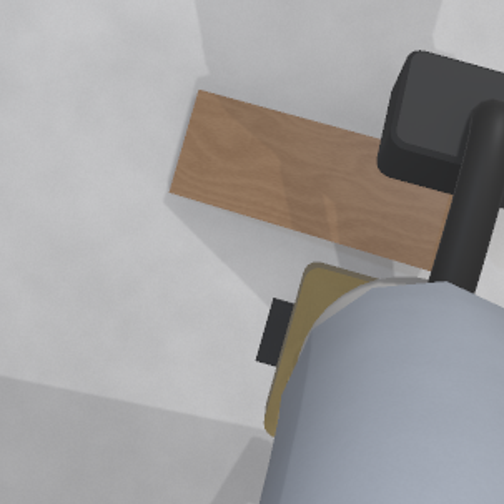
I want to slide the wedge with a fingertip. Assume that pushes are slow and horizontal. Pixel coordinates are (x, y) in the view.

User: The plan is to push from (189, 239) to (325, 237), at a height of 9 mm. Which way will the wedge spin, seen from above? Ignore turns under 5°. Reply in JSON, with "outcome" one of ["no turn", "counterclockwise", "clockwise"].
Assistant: {"outcome": "no turn"}
